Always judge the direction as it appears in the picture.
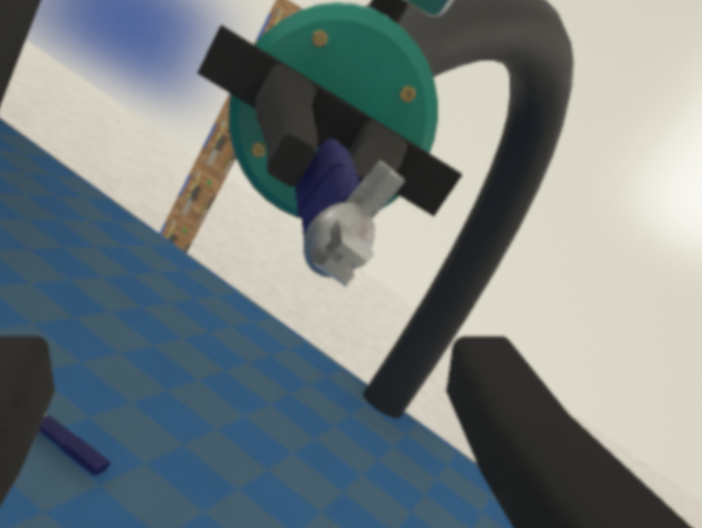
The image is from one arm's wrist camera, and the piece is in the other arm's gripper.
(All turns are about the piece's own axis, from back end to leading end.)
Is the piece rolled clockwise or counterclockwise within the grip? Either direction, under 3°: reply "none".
clockwise

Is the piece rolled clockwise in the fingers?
yes
